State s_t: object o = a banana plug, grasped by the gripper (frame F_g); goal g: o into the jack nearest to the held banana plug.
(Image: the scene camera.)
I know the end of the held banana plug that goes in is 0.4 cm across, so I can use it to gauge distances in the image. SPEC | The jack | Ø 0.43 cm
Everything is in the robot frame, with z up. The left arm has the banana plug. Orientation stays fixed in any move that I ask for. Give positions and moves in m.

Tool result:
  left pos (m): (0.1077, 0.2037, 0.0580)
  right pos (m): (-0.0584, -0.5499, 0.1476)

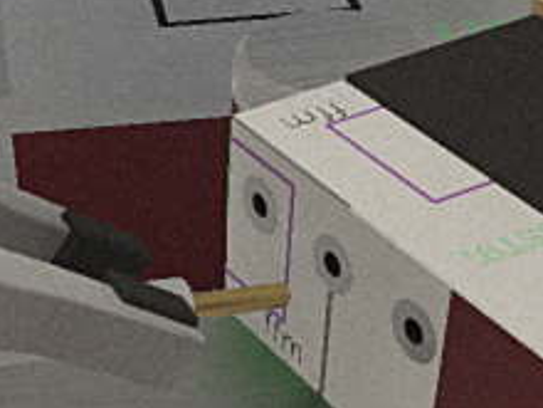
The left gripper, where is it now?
(0.1077, 0.2037, 0.0580)
